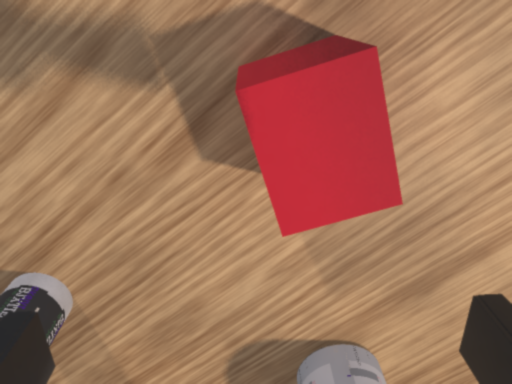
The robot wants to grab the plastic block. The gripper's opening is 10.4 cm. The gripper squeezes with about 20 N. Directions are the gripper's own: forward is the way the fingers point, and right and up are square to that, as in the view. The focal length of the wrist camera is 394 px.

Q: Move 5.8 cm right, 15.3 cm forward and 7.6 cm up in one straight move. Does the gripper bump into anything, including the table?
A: No.

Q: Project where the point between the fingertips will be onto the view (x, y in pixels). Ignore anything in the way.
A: [357, 0]

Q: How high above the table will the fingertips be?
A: 2.6 cm

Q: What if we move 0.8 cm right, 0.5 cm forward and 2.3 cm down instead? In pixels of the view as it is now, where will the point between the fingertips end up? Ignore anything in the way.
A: [285, 376]

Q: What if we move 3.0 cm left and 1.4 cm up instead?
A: [128, 291]

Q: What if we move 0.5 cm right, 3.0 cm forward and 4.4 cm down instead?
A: [270, 361]
